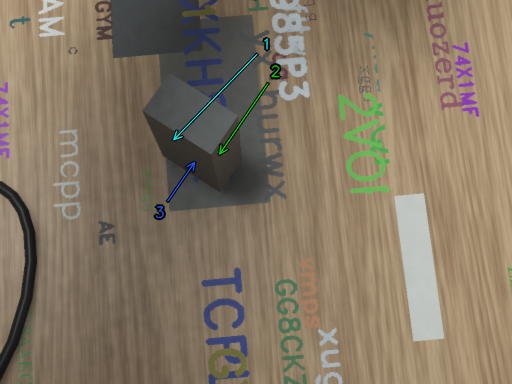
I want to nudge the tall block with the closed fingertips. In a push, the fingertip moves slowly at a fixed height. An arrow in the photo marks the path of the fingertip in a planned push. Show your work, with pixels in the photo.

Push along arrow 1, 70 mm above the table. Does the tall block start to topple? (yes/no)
Center of mass: (196, 137)
Path: (257, 54) to (173, 139)
The push is 70 mm up, and the edge of the base is 12 mm past the center of mass.
Tipping takes table friction over about 0.2, and most tables have more.
Answer: yes
